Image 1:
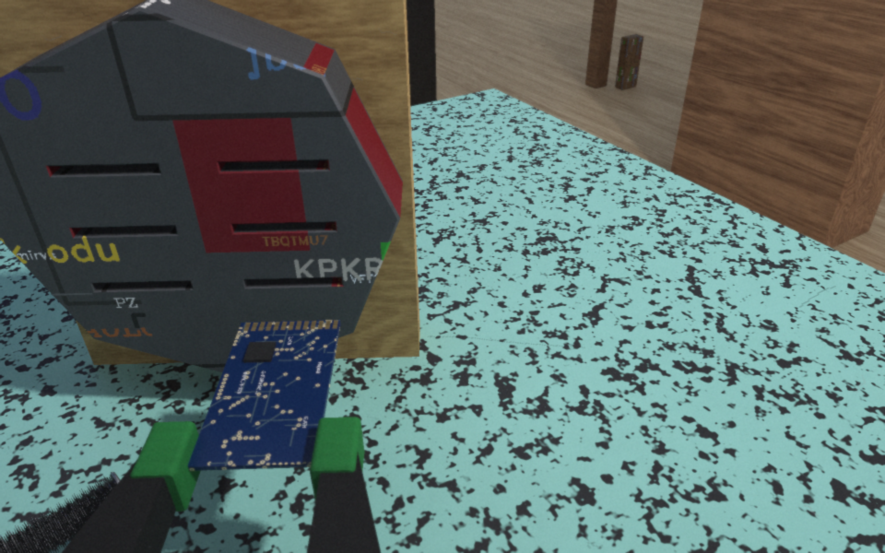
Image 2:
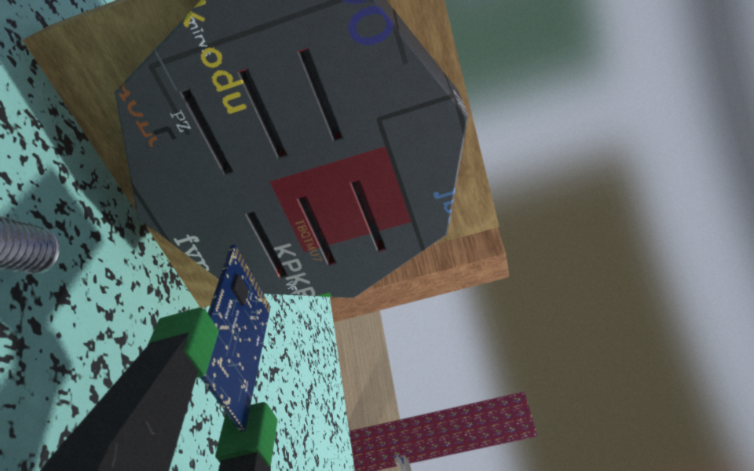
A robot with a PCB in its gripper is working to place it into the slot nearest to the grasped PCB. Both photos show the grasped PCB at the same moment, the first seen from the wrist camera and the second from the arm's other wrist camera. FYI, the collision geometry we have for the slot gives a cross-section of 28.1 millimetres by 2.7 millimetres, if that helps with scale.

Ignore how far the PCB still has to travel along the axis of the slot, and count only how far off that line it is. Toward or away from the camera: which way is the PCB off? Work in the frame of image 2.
Away from the camera
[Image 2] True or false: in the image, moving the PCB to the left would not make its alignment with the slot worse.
False
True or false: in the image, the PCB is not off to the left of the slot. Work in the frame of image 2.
False
